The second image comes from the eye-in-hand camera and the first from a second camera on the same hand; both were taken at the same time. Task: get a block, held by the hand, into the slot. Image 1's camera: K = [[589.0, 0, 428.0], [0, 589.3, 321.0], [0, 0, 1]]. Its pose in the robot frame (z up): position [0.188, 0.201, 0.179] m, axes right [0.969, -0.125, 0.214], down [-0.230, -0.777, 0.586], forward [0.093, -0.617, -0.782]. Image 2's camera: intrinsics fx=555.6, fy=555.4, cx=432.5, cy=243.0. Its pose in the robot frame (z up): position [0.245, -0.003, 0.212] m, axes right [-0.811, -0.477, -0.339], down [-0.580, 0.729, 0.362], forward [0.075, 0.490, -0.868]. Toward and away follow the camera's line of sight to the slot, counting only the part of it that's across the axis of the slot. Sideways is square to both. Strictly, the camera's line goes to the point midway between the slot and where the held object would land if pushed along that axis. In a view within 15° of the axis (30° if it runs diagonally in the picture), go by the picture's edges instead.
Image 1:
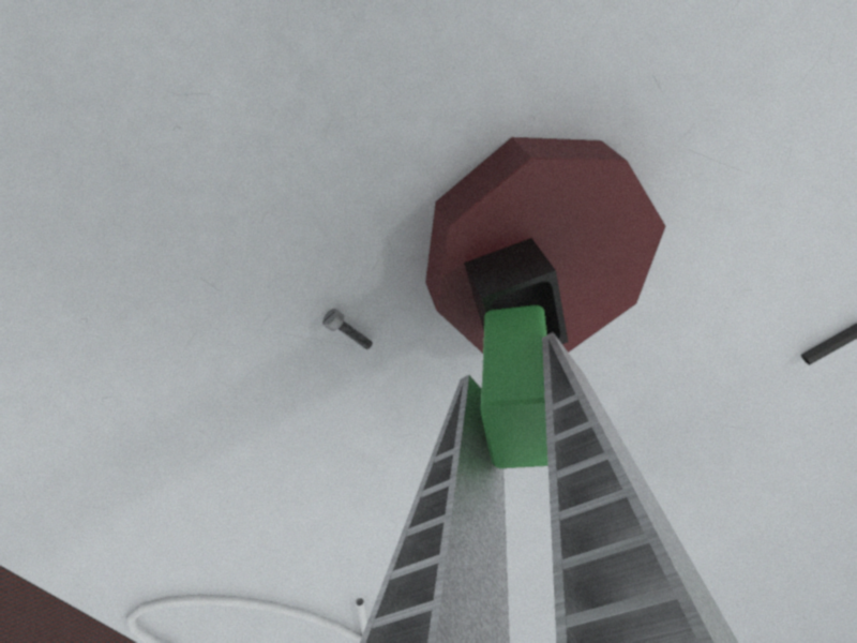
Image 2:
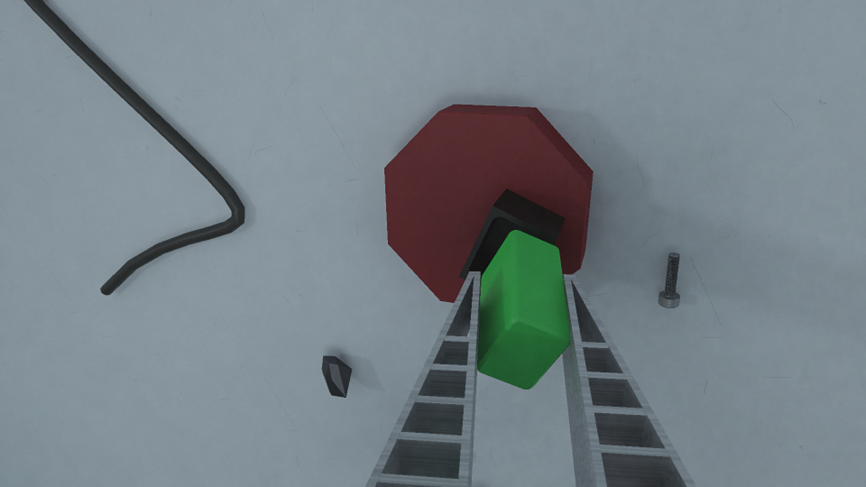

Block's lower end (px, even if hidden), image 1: (517, 338)
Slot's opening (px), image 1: (527, 321)
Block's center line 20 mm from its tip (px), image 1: (519, 380)
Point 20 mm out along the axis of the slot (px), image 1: (551, 361)
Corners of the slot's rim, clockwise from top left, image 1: (489, 300), (550, 277), (562, 340), (505, 360)
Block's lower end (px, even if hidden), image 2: (519, 263)
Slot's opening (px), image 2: (505, 258)
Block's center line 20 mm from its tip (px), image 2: (520, 303)
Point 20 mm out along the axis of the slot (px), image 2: (491, 283)
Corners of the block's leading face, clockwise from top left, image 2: (513, 229), (557, 248), (524, 295), (482, 278)
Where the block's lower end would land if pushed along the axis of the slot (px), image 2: (521, 259)
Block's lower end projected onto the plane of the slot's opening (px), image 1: (514, 331)
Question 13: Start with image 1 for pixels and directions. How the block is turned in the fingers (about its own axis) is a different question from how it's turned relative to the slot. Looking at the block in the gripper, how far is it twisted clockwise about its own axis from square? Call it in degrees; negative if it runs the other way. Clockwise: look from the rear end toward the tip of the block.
26
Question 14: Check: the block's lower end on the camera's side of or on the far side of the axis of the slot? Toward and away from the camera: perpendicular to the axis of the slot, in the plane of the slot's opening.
Far side
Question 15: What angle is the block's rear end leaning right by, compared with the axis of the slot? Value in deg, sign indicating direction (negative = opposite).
-15
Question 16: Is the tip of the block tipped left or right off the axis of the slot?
Right
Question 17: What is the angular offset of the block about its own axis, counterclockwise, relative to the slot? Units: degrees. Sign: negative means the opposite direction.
-4
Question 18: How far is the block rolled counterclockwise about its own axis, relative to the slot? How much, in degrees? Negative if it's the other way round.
-4
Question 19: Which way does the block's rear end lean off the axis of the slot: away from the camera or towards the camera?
Towards
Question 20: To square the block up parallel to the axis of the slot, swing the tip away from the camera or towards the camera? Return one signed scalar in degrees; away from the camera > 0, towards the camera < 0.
-10
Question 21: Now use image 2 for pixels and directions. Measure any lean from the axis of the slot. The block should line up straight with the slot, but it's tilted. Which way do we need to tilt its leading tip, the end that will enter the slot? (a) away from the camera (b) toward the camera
a
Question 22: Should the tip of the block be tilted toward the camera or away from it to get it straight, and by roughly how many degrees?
Away from the camera, 7°
